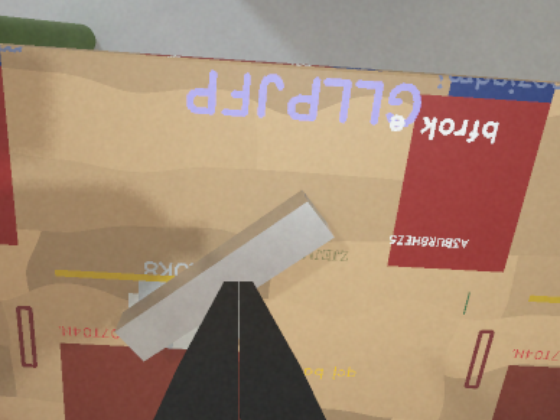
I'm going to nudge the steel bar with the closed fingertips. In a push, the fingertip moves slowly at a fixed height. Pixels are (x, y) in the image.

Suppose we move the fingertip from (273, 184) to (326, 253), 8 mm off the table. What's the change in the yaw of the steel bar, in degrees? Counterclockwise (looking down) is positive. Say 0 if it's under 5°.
-27
